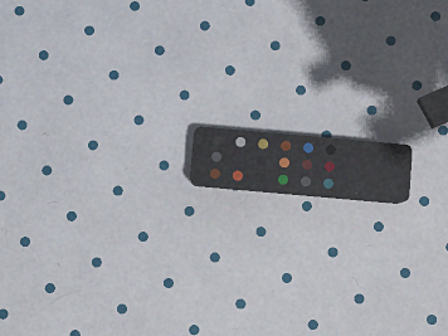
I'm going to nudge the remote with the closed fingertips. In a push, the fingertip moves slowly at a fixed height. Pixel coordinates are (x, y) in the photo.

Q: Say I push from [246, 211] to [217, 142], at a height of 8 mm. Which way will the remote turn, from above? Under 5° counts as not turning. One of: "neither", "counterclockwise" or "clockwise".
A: clockwise
